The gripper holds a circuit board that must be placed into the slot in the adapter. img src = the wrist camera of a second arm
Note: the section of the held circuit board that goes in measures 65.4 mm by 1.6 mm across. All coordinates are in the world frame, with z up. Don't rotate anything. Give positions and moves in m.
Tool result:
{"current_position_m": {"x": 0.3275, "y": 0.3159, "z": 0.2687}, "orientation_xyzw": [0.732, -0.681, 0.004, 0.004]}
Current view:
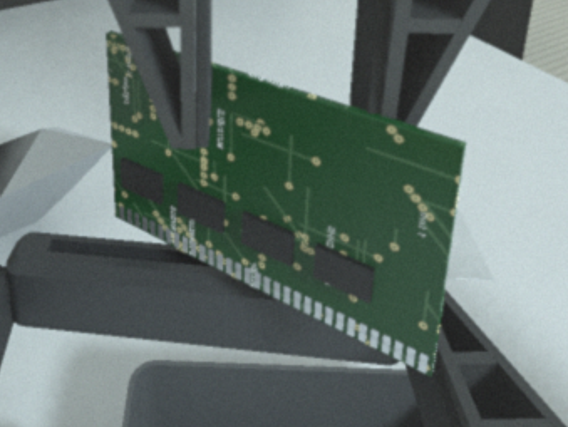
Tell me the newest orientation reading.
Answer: [0.732, -0.681, 0.004, 0.004]

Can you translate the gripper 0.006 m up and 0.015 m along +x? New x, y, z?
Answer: {"x": 0.3425, "y": 0.3159, "z": 0.2747}
